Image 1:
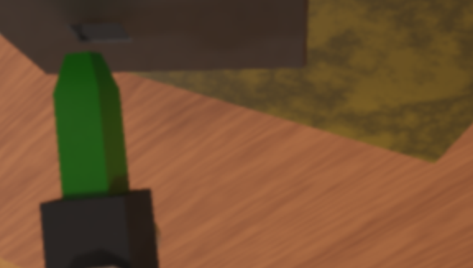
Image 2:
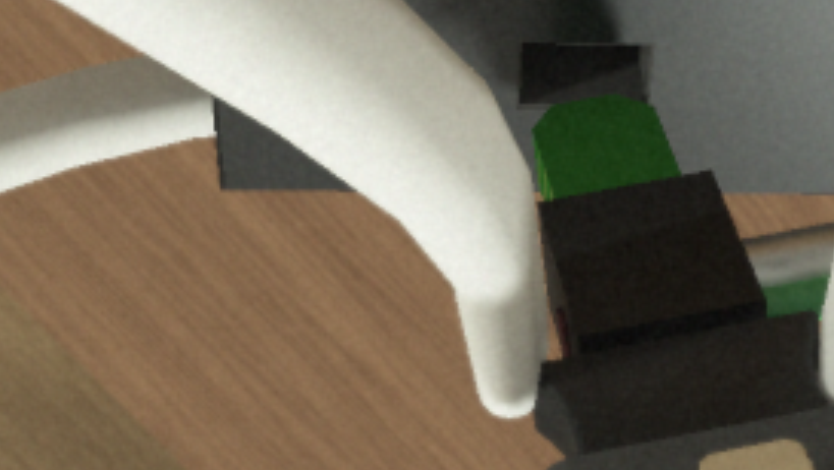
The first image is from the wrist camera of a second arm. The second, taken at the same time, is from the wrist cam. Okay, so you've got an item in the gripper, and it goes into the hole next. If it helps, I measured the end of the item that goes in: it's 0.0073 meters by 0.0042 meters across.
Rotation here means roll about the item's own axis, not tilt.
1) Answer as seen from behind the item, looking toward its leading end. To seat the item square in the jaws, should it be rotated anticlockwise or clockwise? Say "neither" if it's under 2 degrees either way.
clockwise
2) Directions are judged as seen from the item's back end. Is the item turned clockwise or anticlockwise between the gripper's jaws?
anticlockwise
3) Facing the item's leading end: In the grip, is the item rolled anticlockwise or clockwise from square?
clockwise
